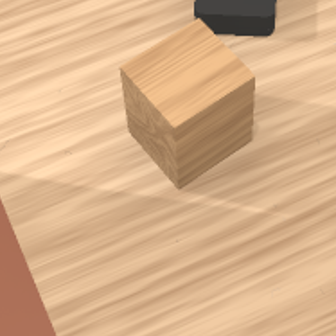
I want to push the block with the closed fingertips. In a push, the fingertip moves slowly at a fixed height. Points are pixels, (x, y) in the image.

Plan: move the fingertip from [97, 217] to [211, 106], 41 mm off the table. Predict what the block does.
It slides, and turns counterclockwise by about 30° (seen from above).
